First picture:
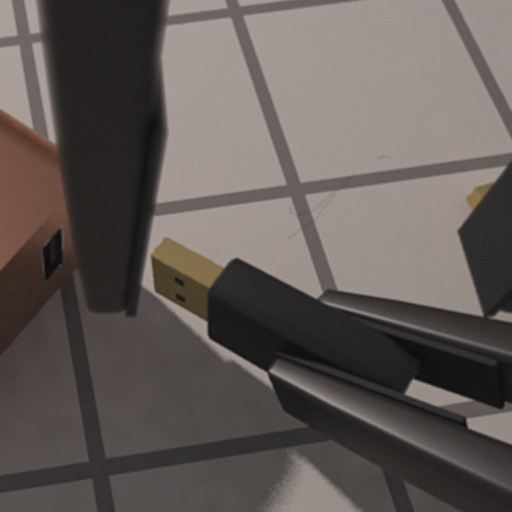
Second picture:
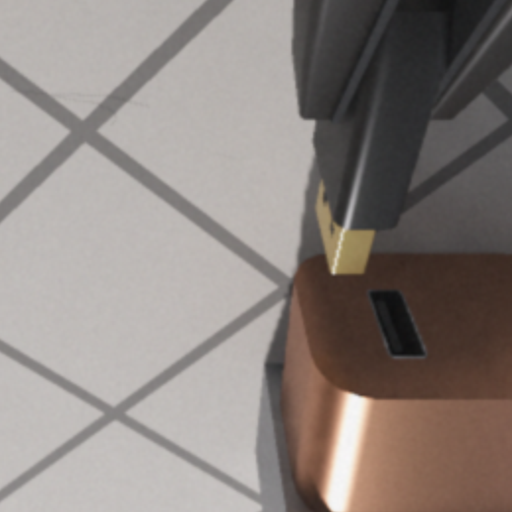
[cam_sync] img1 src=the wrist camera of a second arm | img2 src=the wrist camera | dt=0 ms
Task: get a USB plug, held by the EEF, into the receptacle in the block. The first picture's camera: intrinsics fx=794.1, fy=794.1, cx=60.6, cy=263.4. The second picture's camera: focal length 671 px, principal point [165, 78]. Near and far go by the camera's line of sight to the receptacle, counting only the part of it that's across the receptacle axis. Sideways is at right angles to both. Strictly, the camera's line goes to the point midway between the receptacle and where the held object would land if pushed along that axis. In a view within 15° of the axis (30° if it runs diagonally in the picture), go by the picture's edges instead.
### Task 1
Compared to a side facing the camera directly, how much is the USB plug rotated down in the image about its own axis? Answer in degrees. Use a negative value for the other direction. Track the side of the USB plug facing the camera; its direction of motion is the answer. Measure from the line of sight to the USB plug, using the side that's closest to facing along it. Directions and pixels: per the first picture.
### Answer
-26.2
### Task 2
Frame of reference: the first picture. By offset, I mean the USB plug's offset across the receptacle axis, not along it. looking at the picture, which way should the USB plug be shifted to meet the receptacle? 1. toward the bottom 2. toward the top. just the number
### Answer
1
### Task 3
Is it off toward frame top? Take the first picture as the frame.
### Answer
Yes
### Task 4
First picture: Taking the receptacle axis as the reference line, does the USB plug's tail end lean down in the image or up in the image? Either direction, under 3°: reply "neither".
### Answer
up
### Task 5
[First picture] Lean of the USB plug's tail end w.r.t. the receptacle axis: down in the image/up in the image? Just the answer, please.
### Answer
up
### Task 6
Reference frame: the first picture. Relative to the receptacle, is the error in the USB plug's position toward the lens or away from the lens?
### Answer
Away from the lens
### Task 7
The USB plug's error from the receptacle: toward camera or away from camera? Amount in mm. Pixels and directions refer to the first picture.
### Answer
Away from camera, 5.3 mm.
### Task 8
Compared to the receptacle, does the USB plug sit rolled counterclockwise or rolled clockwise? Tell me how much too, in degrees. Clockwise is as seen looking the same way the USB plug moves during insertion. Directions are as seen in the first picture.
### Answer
0.2° counterclockwise
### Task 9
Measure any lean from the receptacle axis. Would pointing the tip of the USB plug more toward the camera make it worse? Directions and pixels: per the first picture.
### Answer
No
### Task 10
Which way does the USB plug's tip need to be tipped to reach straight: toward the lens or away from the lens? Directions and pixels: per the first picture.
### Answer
Toward the lens, by 8.6°.
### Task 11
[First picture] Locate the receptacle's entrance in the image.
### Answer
[52, 255]
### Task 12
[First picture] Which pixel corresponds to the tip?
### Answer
[159, 264]
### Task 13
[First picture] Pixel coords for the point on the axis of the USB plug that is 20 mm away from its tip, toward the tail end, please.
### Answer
[263, 322]
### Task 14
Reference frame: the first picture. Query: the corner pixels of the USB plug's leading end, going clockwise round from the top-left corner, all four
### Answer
[165, 235], [168, 273], [153, 292], [149, 254]
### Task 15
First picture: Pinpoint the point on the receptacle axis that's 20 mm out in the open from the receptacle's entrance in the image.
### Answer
[149, 322]
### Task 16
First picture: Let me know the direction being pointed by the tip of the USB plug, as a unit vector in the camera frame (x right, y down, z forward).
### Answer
[-0.77, -0.46, 0.44]
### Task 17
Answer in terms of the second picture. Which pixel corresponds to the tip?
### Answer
[338, 239]
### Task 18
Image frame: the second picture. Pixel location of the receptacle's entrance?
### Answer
[395, 322]
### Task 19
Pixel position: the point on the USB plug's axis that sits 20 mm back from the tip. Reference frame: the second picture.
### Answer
[362, 135]
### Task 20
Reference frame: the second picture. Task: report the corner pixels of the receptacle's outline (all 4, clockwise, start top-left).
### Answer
[368, 290], [399, 291], [426, 356], [391, 356]
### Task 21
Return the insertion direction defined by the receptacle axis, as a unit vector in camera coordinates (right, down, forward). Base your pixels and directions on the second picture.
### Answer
[0.00, 0.88, 0.47]
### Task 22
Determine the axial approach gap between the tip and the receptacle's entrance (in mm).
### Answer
14.8
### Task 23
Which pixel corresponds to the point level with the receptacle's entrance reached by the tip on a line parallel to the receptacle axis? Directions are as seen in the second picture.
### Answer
[326, 314]
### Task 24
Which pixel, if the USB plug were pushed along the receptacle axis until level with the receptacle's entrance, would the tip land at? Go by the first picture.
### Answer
[89, 218]
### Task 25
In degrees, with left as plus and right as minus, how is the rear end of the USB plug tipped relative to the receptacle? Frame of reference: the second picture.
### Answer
-3.2°
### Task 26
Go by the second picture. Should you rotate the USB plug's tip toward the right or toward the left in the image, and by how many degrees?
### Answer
Toward the right, 3.2°
